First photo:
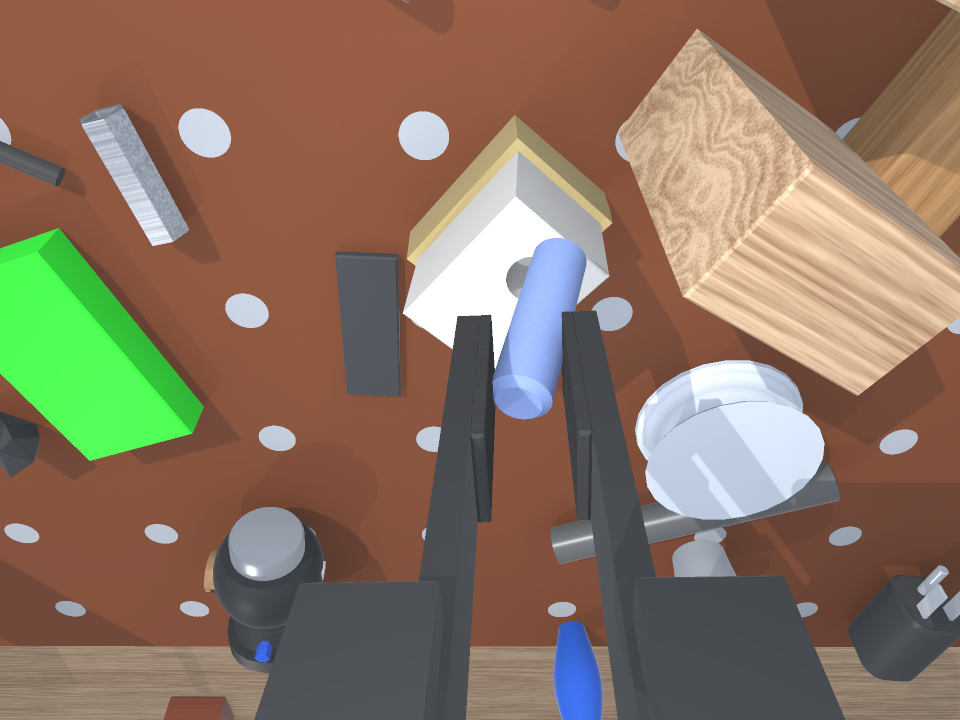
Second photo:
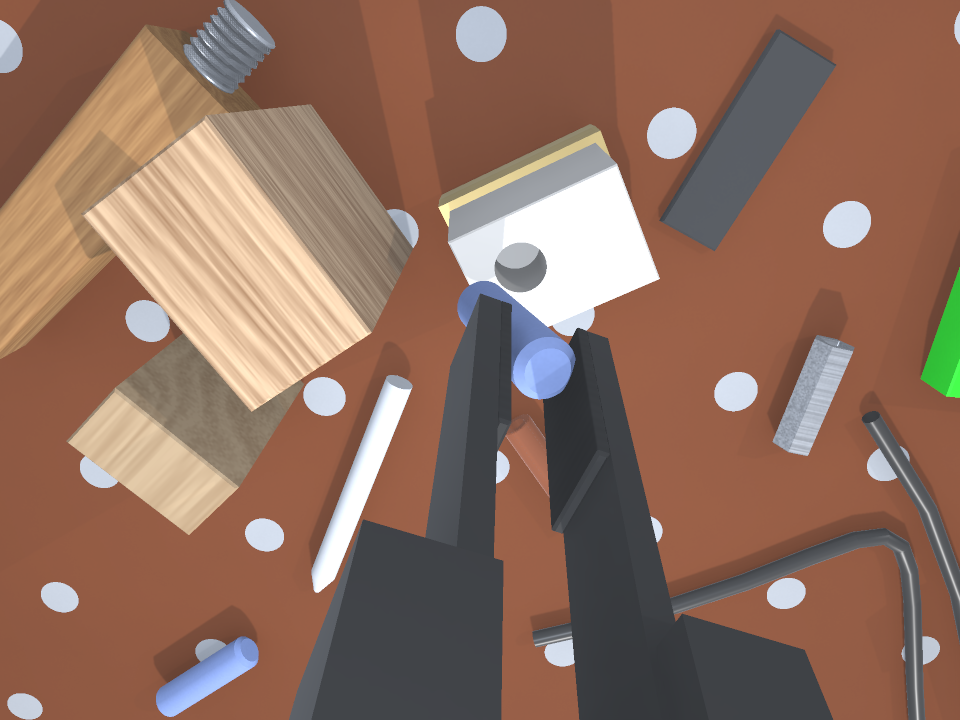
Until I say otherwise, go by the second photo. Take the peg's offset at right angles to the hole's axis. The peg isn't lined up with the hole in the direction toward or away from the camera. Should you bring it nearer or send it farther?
Nearer
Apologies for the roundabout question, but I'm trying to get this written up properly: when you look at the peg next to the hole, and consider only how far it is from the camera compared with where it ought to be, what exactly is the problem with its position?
It's too far from the camera
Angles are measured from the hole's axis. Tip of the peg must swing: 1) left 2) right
2
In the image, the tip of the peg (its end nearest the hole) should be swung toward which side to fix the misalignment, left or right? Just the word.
right
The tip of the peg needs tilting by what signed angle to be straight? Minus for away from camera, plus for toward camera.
+3°
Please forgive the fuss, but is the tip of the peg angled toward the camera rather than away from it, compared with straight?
No
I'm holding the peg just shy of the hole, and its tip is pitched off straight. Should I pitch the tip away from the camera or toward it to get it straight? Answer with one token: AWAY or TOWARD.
TOWARD
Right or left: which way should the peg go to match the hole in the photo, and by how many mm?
Right, 11 mm
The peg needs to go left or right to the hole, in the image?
Right
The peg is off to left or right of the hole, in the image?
Left
